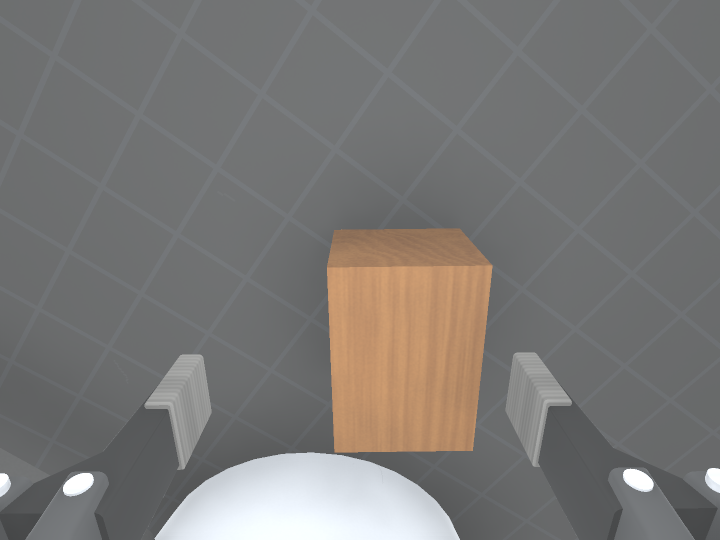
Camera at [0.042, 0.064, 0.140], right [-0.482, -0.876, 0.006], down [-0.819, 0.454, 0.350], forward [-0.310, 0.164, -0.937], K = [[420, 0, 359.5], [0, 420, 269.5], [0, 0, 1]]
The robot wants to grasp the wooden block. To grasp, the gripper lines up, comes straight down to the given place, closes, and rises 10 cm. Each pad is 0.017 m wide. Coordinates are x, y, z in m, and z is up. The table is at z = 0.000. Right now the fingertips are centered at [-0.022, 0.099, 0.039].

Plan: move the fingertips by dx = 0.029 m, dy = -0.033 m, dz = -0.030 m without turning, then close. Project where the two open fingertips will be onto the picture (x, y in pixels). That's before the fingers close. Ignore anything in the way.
[270, 219] and [539, 218]

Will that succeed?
Yes.

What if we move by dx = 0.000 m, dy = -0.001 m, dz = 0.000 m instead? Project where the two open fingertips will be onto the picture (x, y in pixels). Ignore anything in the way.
[209, 383] and [510, 381]

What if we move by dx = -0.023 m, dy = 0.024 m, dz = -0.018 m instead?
[207, 431] and [451, 429]

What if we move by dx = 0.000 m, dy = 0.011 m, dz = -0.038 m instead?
[217, 335] and [446, 333]

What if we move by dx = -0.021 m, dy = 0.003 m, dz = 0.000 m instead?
[240, 440] and [524, 438]

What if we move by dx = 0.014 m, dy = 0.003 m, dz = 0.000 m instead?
[170, 351] and [481, 349]

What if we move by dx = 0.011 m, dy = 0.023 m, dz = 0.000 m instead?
[119, 388] and [419, 386]

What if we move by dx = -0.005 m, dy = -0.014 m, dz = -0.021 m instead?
[272, 340] and [532, 339]
